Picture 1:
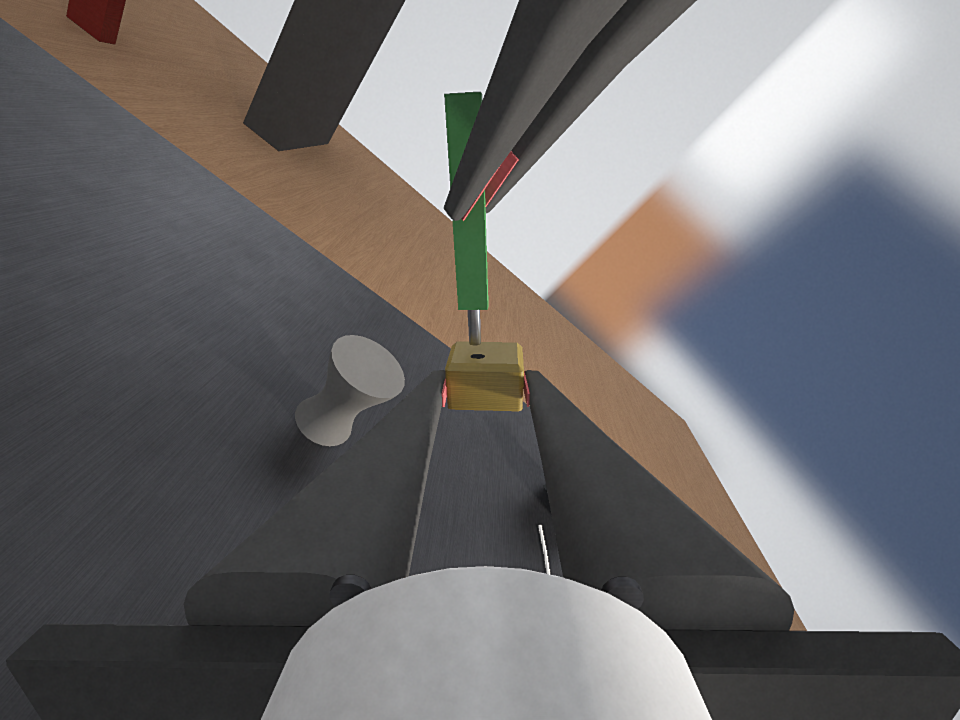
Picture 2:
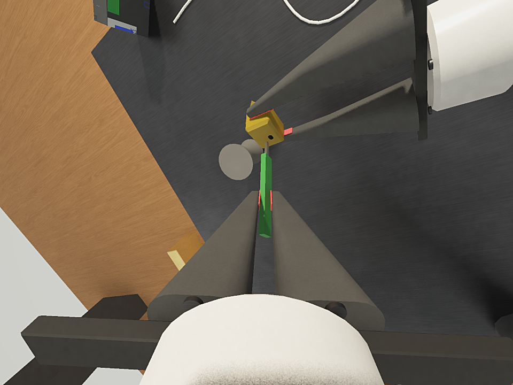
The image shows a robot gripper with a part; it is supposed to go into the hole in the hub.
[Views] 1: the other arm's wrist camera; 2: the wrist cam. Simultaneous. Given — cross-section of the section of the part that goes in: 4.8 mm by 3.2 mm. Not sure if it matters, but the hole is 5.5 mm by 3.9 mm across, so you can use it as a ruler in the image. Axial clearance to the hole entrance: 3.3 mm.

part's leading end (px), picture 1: (475, 343)
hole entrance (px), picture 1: (477, 356)
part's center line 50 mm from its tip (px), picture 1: (468, 209)
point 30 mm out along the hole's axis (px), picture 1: (476, 281)
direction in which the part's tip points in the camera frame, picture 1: [0.04, 0.90, 0.44]
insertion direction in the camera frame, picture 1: [0.01, 0.89, 0.46]
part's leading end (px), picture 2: (266, 142)
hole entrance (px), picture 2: (270, 137)
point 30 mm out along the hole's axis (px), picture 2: (270, 165)
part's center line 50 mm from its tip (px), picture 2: (265, 194)
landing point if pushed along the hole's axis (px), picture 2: (266, 140)
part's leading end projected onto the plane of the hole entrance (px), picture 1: (475, 351)

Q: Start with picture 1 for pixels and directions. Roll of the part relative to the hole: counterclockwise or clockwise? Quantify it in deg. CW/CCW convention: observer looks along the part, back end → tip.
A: Unclear from this view: somewhere between 28° clockwise and 11° counterclockwise. I'd look again from closer, or from another side.

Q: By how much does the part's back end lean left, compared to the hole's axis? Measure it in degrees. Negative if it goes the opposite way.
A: 1

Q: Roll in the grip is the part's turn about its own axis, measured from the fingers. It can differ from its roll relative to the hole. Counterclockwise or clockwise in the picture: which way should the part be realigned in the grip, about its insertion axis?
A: clockwise

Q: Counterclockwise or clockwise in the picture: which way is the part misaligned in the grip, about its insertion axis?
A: counterclockwise

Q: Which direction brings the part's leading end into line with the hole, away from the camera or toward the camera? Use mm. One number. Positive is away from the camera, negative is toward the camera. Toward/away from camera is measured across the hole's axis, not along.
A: -4.7

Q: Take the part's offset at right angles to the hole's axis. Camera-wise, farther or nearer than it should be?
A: Farther

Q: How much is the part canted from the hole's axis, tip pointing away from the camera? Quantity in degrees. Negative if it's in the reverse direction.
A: -1

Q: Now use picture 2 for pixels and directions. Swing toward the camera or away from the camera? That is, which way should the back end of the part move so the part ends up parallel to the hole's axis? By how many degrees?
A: toward, 2°

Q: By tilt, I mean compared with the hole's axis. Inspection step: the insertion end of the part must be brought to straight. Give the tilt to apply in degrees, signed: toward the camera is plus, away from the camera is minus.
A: -2°

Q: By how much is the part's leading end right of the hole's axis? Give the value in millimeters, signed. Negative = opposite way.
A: -3.4

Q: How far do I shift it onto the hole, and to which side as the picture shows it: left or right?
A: 3.4 mm to the right
